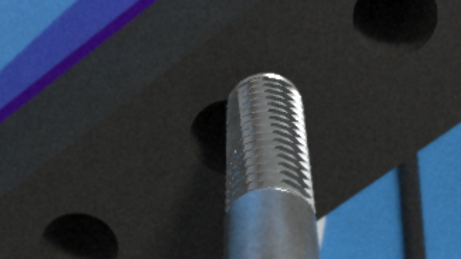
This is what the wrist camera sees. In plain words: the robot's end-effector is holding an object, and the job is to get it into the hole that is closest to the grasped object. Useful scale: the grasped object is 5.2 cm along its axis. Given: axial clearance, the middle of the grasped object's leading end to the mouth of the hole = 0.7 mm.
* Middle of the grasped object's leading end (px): (265, 104)
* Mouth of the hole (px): (230, 137)
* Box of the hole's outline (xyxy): [189, 99, 271, 174]
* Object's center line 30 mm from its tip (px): (271, 251)
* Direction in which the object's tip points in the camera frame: [-0.02, -0.45, 0.89]
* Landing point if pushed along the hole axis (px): (265, 102)

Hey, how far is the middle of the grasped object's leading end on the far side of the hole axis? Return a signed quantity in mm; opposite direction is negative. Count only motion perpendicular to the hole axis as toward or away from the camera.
-5.1

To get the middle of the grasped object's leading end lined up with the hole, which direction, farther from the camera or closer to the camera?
Farther

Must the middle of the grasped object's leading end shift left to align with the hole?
Yes

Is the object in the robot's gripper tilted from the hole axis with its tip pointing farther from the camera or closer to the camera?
Closer

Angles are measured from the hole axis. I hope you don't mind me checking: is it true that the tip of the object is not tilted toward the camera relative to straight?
No
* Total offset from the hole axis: 6.8 mm
